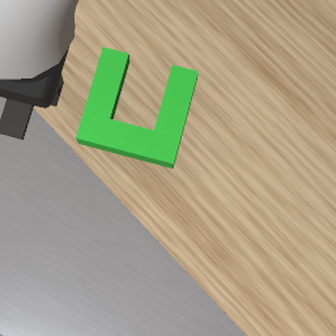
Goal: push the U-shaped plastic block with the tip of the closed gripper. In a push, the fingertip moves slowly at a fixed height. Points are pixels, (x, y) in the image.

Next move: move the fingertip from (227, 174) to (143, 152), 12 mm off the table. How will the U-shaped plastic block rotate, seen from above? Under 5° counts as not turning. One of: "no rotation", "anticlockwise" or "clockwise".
clockwise
